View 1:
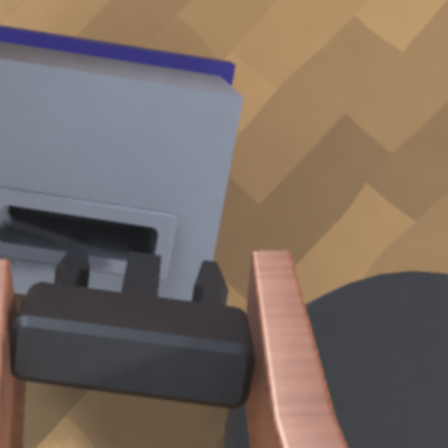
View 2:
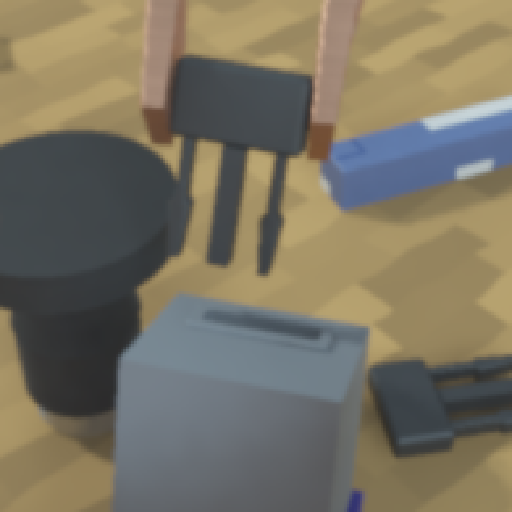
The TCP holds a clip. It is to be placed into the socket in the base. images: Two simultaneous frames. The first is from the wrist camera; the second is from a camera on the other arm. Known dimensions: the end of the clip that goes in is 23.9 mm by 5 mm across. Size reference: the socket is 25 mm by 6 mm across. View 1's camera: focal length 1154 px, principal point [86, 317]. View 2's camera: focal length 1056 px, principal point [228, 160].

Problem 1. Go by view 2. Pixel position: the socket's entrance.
[261, 324]
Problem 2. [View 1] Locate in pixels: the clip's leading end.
[143, 268]
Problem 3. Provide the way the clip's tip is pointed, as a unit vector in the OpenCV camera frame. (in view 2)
[-0.14, 0.96, 0.24]
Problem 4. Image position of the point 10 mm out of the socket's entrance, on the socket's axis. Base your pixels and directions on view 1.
[75, 249]
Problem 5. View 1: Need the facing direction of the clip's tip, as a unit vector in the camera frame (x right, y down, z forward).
[0.08, -0.30, 0.95]
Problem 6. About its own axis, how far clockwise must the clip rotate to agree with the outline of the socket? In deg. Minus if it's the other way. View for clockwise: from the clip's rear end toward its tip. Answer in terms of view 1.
2
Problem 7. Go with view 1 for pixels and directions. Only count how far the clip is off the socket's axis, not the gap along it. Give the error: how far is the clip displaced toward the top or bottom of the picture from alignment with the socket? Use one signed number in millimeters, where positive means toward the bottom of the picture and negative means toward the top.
+2.6 mm
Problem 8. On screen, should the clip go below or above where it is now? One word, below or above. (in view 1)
above
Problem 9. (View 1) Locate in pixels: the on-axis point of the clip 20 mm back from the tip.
[137, 309]
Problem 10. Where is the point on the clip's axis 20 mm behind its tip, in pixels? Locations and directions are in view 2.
[232, 170]
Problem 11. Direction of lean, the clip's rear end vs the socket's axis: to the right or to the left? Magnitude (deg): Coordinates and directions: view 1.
3° left
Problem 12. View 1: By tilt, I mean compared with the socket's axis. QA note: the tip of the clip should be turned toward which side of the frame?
Left
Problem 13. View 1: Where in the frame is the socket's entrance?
[77, 234]
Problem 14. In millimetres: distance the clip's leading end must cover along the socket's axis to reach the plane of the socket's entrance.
11.4 mm
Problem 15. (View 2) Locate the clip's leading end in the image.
[219, 263]
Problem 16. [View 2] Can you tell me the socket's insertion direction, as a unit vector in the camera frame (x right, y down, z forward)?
[-0.07, 0.96, 0.26]
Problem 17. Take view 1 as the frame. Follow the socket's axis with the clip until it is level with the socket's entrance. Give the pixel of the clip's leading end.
[141, 251]
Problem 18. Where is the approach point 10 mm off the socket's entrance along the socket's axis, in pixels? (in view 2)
[265, 279]
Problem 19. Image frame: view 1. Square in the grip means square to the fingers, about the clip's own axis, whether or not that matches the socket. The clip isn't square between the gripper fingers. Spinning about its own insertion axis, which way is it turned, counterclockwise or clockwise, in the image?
clockwise
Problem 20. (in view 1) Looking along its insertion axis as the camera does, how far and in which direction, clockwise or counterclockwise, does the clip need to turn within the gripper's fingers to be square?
It needs to turn 9° counterclockwise in the fingers.
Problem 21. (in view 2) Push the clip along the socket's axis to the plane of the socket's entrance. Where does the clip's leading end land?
[215, 313]
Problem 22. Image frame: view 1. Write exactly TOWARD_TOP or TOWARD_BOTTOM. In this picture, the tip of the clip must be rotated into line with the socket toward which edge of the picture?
TOWARD_BOTTOM
